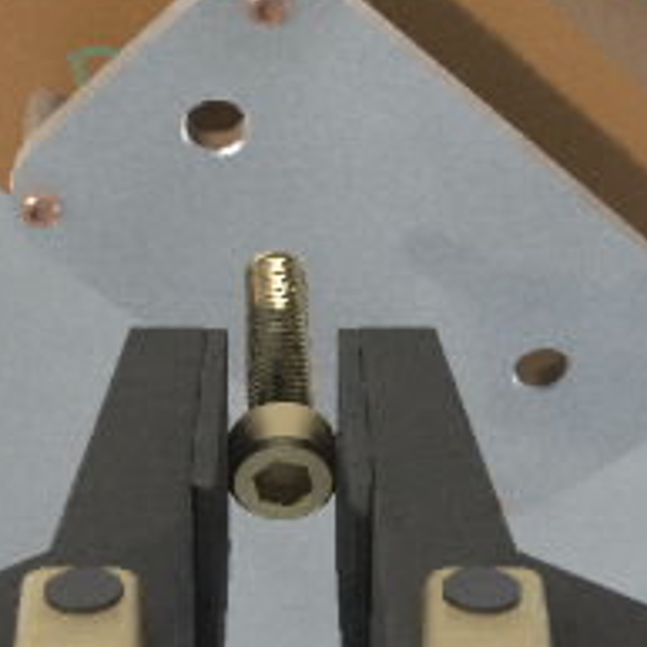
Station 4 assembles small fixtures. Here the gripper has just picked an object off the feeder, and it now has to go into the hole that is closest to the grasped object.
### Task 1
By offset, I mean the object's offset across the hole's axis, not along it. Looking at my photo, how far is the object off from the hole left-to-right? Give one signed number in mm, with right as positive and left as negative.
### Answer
+5.3 mm
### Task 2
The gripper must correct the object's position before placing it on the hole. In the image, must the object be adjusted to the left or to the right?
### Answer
To the left
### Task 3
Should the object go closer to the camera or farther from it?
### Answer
Closer
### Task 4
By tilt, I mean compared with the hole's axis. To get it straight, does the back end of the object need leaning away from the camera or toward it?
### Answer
Away from the camera
